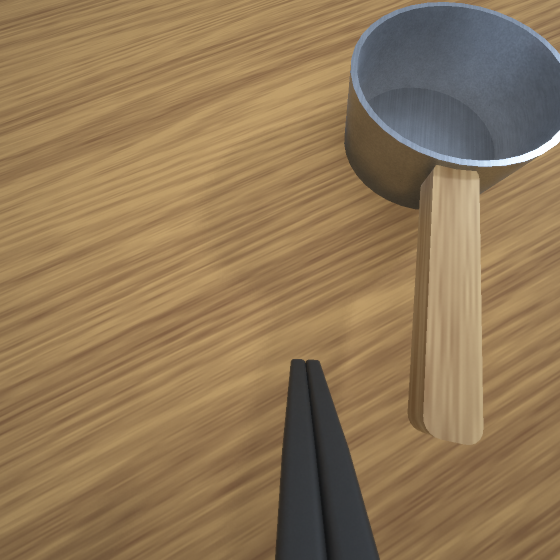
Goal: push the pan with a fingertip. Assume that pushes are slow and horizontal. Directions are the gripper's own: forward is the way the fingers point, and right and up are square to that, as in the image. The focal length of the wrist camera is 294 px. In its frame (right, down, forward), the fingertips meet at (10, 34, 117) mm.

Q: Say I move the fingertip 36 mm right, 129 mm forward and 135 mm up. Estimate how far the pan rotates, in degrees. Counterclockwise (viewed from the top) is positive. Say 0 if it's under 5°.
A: -32

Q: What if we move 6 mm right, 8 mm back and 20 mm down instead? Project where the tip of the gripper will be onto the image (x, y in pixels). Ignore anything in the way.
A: (317, 419)

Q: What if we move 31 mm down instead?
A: (299, 419)

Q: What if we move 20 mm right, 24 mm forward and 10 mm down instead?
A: (341, 349)

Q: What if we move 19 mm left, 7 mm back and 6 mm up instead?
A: (255, 362)

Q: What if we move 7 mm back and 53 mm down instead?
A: (297, 465)

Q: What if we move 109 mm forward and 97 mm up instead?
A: (307, 109)

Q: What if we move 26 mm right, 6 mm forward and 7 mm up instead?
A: (370, 344)

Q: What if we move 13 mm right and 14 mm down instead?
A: (334, 391)
